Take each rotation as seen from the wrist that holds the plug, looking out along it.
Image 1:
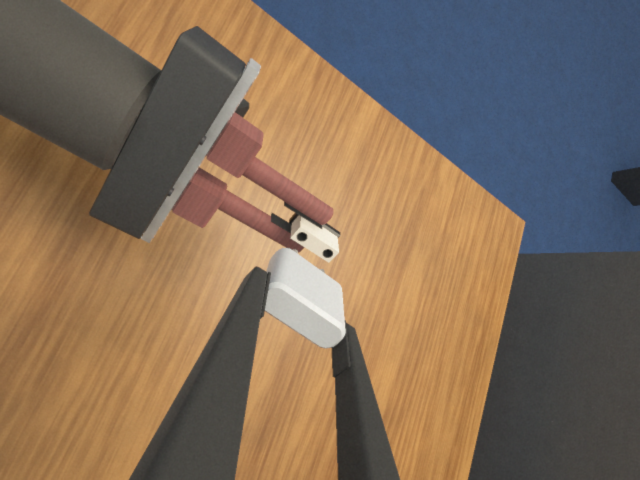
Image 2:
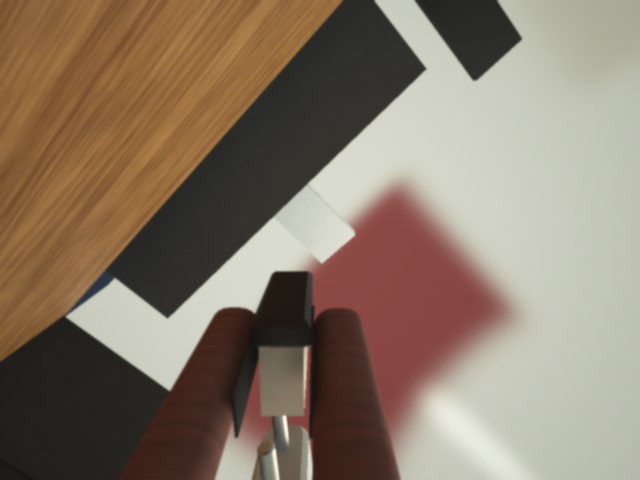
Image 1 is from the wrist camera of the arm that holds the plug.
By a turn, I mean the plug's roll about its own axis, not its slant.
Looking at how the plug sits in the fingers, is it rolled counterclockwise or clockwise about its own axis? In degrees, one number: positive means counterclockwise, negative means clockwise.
2
